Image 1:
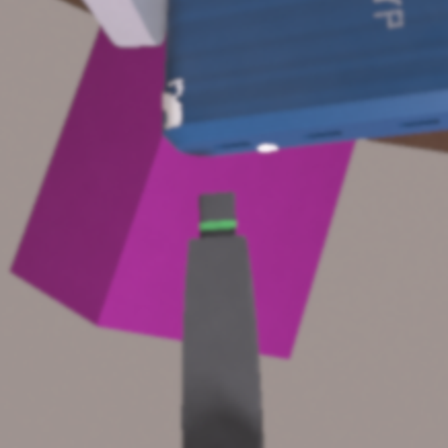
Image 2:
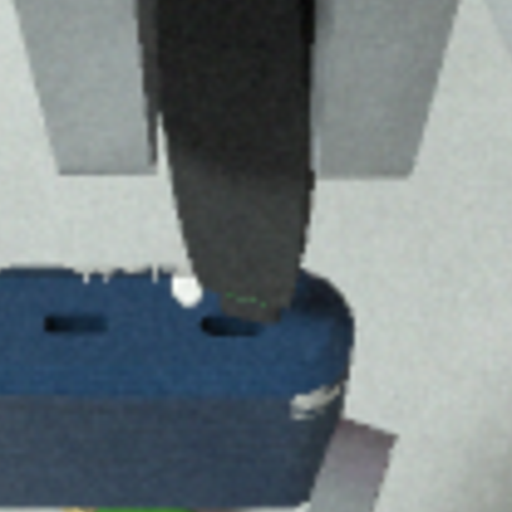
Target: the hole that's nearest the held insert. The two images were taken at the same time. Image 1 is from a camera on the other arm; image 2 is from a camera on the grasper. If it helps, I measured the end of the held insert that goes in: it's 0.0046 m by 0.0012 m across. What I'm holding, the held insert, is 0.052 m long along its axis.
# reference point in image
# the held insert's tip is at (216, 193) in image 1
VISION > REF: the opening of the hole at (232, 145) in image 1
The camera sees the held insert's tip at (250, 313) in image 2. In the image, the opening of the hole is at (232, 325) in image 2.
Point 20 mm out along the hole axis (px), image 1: (230, 305)
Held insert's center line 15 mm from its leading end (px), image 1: (220, 317)
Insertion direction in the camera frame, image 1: [-0.02, -0.95, 0.32]
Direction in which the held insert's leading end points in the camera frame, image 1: [-0.06, -0.96, 0.28]
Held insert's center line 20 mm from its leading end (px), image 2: (244, 187)
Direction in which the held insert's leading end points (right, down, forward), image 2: [0.03, 0.41, 0.91]
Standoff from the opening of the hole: 6 mm
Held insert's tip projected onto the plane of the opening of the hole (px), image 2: (250, 343)
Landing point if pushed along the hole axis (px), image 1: (217, 143)
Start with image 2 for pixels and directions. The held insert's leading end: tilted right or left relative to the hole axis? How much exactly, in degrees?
1° right
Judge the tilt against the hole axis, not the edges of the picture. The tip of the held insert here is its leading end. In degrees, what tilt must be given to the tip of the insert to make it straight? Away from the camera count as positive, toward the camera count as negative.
+3°
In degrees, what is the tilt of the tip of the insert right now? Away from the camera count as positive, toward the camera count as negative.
-3°
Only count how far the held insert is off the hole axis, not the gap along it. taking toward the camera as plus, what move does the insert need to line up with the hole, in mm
-2 mm
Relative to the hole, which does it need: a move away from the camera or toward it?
away
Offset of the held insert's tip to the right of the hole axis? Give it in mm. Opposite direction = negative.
+1
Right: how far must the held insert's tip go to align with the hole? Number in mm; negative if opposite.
-1
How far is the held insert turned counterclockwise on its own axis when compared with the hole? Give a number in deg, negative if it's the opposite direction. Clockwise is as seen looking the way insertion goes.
-14
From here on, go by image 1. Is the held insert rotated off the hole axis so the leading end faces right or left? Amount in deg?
2° left
